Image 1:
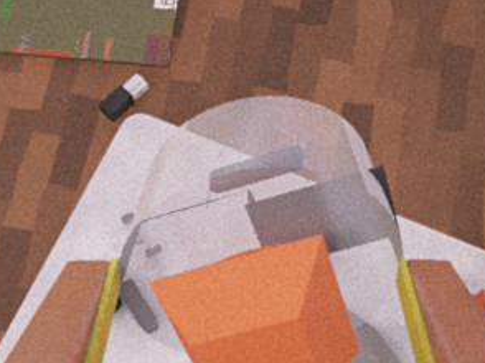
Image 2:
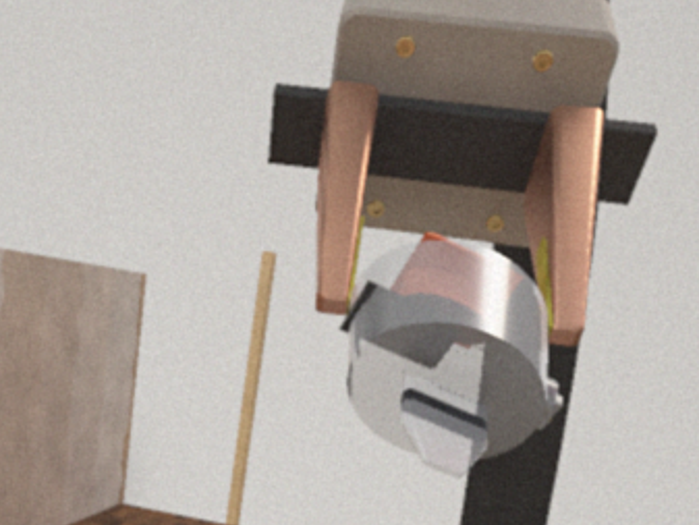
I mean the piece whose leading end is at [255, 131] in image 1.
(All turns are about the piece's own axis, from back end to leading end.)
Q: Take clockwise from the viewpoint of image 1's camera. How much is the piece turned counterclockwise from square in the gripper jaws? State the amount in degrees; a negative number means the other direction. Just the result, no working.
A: 19
